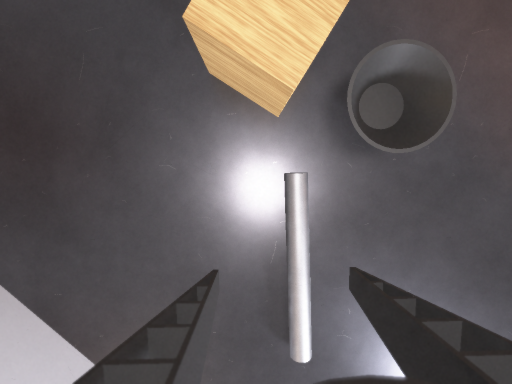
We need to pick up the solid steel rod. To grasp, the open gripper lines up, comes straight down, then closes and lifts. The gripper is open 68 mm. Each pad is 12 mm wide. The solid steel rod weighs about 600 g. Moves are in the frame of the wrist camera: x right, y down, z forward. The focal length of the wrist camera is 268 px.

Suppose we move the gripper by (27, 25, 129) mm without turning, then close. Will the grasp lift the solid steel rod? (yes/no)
yes
